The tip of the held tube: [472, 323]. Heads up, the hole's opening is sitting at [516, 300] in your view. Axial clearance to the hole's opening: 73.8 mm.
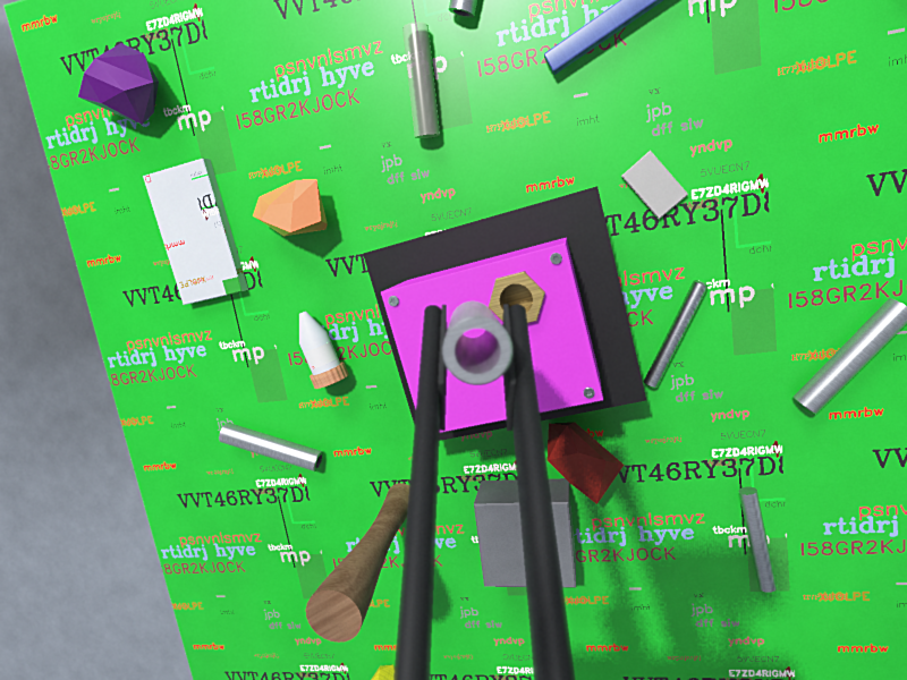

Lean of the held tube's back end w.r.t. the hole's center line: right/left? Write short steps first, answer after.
Tip at [472, 323]
50 mm back along its center line: [475, 339]
If it were straight, that would be at [440, 361]
The difference has a component of 34.5 px right
At about 3.95 px/mm, that's 34.5 / 3.95 = 8.7 mm
Its back end leans asin(8.7 / 50) = 10° that way, so its tip points left
So: right
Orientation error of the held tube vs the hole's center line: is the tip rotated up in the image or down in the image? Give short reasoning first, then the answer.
Tip at [472, 323]
50 mm back along its center line: [475, 339]
If it were straight, that would be at [440, 361]
The difference has a component of 22.0 px up in the image
At about 3.89 px/mm, that's 22.0 / 3.89 = 5.7 mm
Its back end leans asin(5.7 / 50) = 7° that way, so its tip points down in the image
So: down
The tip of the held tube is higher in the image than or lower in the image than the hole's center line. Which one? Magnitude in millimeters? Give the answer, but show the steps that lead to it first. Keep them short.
Tip at [472, 323], hole at [516, 300]
Gap along the axis ≈ 73.8 mm
Pushed straight in, it lands at [498, 292]
Its miss has a component of 7.6 px up in the image
Scale that way ≈ 2.19 px/mm
Offset = 7.6 / 2.19 = 3.5 mm
So: 3.5 mm higher
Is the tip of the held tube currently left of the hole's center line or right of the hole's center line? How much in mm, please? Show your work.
Tip at [472, 323], hole at [516, 300]
Gap along the axis ≈ 73.8 mm
Pushed straight in, it lands at [498, 292]
Its miss has a component of 17.3 px left
Scale that way ≈ 2.21 px/mm
Offset = 17.3 / 2.21 = 7.8 mm
So: 7.8 mm left
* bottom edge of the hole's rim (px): [515, 316]
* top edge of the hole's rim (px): [516, 283]
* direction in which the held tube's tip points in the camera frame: [0.02, -0.11, 0.99]
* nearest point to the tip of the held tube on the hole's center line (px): [495, 334]
